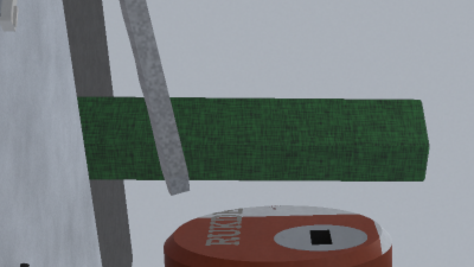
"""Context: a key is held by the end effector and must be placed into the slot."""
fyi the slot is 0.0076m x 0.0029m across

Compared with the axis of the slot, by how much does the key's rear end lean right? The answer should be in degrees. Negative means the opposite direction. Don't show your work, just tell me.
-10
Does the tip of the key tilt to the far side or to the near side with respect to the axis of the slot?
far side
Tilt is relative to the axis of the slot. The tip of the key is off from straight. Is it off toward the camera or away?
away
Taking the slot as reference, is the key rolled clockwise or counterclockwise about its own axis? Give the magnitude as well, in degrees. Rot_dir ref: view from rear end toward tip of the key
15° counterclockwise
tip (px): [179, 191]
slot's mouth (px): [320, 237]
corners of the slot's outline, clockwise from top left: [309, 230], [329, 230], [332, 244], [311, 245]
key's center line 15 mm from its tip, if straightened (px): [173, 84]
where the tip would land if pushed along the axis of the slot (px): [181, 240]
